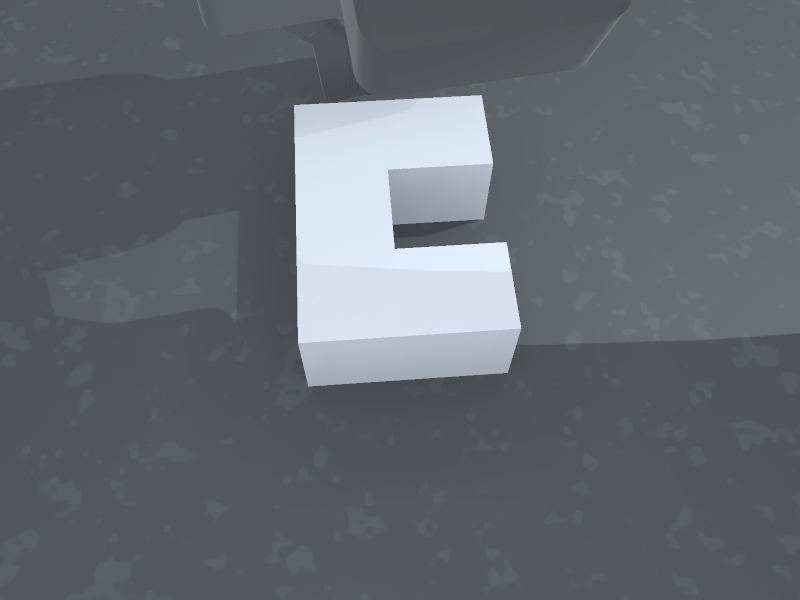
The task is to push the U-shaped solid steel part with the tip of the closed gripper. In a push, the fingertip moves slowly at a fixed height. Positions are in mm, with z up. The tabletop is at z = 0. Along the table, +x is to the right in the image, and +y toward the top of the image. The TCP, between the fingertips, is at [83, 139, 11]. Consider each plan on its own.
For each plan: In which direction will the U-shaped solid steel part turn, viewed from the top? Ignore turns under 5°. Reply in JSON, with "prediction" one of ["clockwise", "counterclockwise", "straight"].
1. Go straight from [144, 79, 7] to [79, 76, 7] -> {"prediction": "straight"}
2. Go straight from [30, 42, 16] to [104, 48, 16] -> {"prediction": "counterclockwise"}
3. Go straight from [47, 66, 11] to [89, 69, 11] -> {"prediction": "counterclockwise"}
